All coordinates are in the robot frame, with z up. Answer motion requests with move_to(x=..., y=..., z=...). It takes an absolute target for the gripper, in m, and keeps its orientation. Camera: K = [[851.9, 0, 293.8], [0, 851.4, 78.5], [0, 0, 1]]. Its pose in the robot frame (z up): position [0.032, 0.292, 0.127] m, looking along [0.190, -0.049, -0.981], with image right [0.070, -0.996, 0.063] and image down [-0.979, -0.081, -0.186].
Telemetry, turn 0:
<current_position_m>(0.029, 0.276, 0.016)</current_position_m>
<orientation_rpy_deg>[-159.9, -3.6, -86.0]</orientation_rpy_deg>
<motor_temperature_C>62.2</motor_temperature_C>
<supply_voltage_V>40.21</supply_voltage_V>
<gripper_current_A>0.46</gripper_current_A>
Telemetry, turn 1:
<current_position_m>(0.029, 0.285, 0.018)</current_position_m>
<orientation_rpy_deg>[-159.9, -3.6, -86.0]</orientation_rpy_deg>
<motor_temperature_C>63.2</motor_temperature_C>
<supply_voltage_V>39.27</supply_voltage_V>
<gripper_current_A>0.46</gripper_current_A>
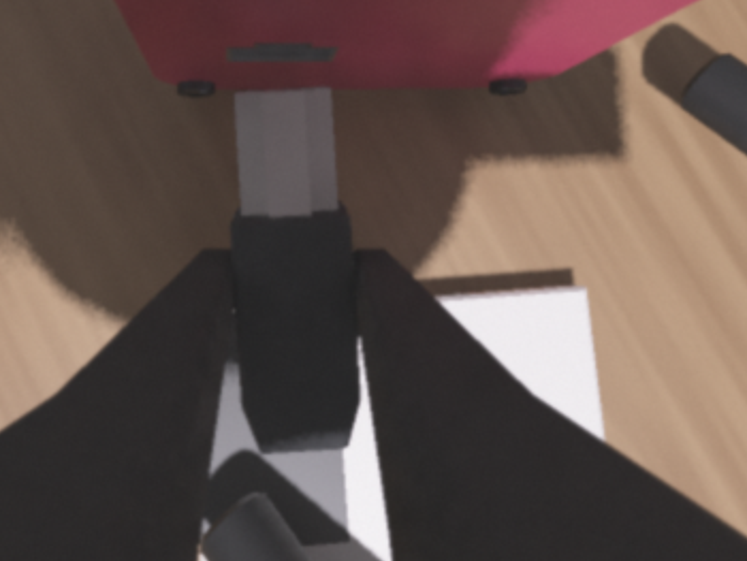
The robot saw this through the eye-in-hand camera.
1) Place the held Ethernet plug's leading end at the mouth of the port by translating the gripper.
move_to(x=0.033, y=0.286, z=0.020)
